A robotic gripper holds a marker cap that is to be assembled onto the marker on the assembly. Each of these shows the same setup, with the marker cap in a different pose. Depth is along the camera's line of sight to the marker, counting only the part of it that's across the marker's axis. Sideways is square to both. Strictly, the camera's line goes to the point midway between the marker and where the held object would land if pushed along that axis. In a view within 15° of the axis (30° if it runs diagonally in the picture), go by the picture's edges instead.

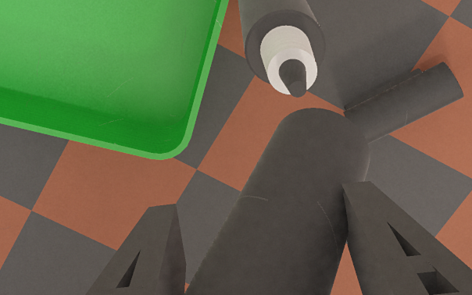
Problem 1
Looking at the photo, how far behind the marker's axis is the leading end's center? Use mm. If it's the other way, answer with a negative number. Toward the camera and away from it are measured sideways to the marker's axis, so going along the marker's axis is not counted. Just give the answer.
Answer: -2

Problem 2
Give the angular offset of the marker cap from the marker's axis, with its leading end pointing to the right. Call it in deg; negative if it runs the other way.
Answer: +22.3

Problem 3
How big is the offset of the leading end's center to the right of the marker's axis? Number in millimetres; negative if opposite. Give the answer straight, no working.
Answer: +1

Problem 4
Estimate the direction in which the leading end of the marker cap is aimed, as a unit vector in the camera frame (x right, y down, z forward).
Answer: [0.38, -0.42, 0.82]

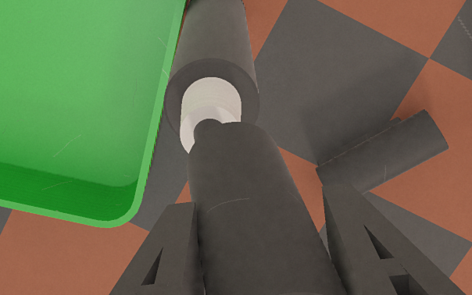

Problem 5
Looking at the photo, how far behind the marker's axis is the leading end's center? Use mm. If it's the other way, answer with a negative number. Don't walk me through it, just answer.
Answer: +1

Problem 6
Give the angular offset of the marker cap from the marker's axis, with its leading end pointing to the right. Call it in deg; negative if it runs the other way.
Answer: -7.2

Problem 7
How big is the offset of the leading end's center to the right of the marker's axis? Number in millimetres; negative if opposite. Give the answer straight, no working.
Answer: +4

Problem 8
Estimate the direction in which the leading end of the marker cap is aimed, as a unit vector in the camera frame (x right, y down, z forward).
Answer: [-0.09, -0.31, 0.95]

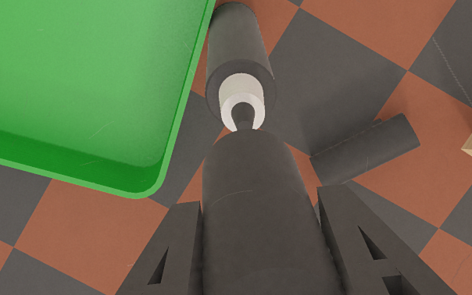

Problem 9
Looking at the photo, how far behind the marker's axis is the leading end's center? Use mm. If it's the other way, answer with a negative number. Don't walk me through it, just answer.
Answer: -9

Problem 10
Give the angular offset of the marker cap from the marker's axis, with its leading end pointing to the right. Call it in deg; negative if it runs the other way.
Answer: -1.7

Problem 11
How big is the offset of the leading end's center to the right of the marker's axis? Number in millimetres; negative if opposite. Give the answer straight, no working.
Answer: 0

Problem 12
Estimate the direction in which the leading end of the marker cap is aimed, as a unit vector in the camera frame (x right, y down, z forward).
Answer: [0.00, -0.22, 0.98]

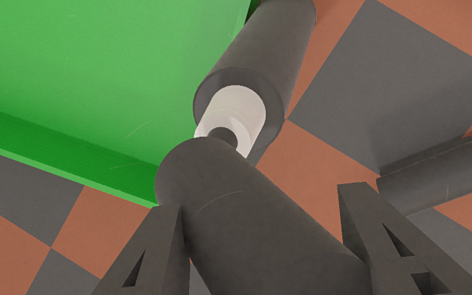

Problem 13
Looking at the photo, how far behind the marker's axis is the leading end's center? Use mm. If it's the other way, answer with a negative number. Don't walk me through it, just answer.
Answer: 0

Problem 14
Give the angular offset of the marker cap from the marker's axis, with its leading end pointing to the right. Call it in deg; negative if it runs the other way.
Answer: -23.9

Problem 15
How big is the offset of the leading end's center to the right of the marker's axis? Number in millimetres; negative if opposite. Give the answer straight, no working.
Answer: 0

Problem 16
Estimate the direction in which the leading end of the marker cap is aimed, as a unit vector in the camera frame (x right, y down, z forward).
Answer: [-0.28, -0.17, 0.95]

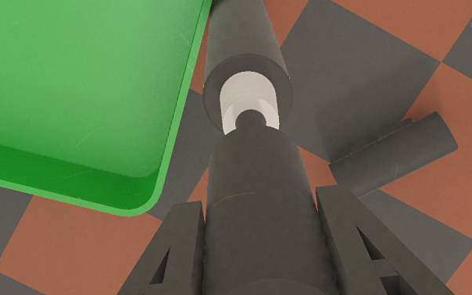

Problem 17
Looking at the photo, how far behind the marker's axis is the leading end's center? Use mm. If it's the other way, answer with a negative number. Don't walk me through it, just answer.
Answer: 0

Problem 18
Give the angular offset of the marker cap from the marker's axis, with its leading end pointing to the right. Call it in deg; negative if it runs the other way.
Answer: 0.0

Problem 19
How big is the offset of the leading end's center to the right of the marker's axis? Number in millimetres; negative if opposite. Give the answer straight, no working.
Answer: 0

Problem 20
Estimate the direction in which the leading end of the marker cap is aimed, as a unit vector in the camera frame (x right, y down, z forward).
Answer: [0.03, -0.26, 0.96]

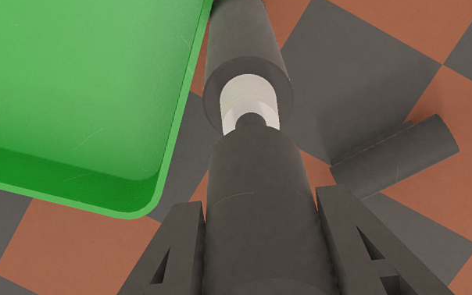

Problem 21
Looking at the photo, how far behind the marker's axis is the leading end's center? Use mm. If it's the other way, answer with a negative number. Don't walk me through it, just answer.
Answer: 0

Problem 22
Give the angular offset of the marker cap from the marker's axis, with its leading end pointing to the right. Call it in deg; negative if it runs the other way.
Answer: 0.0

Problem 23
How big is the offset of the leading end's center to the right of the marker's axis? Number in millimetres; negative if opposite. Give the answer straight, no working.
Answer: 0

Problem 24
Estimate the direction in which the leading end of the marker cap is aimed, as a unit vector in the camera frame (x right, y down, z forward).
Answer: [0.03, -0.26, 0.96]

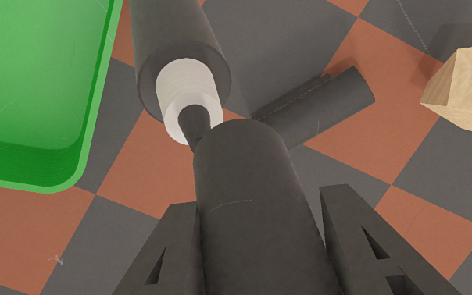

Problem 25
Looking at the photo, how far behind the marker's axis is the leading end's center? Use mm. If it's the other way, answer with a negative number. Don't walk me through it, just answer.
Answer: +2

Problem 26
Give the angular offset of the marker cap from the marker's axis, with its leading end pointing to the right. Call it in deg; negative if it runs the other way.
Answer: +3.4

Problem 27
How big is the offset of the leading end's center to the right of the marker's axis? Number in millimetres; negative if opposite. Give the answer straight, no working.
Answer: +5

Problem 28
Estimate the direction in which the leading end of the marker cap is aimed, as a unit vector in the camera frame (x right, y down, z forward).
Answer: [-0.06, -0.34, 0.94]
